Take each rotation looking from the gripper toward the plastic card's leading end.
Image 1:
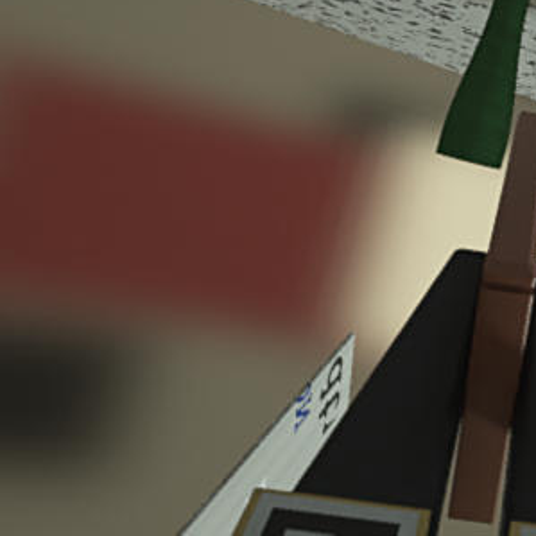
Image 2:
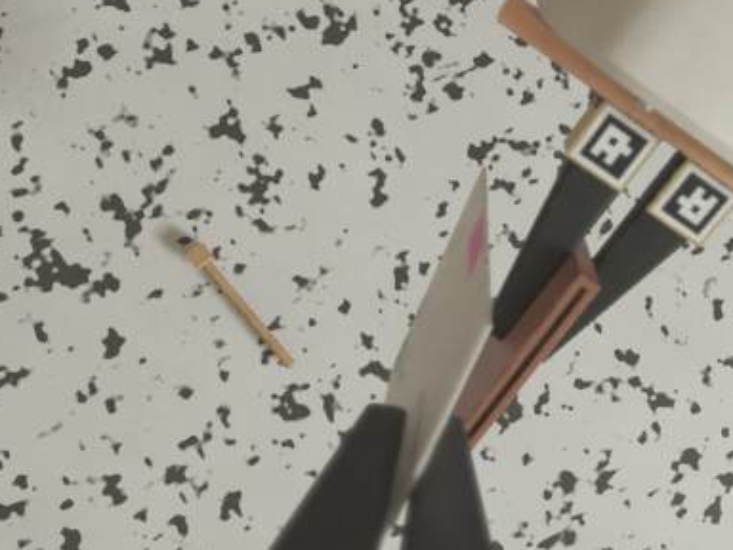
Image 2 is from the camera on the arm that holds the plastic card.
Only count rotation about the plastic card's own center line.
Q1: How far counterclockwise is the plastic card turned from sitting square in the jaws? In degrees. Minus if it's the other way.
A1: -13
